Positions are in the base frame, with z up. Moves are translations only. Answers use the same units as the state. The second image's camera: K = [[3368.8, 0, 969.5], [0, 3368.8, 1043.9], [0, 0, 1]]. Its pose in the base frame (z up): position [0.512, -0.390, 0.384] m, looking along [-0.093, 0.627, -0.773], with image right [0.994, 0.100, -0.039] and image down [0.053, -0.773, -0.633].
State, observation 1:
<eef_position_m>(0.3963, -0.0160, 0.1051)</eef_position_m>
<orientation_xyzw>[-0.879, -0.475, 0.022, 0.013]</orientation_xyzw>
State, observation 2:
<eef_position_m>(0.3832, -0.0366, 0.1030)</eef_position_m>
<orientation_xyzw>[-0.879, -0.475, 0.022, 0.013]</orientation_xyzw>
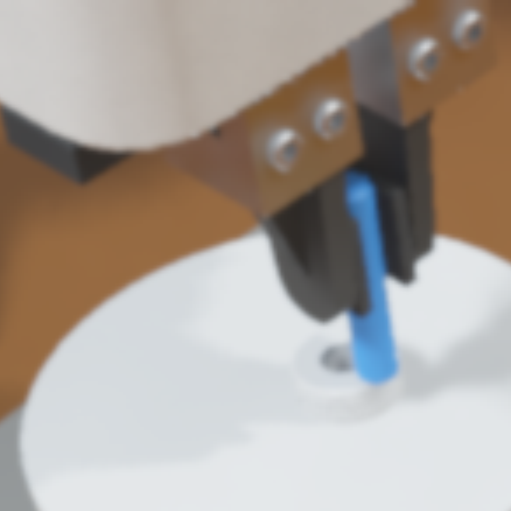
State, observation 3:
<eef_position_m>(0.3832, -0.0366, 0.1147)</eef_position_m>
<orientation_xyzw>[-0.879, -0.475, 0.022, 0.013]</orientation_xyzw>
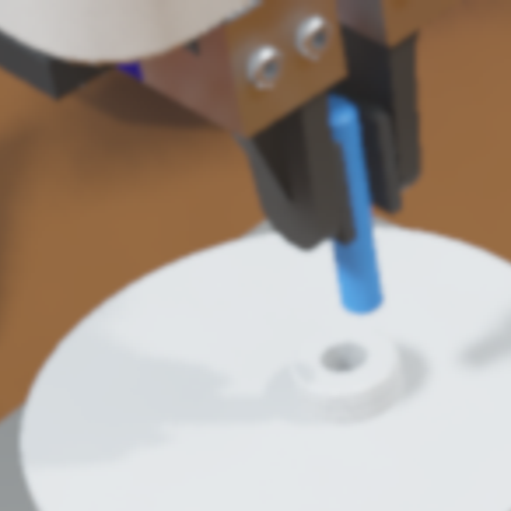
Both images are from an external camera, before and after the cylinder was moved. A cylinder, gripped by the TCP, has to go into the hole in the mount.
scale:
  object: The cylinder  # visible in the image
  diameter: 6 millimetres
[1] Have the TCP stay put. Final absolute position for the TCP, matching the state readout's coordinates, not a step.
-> (0.3832, -0.0366, 0.1147)
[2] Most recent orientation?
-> [-0.879, -0.475, 0.022, 0.013]
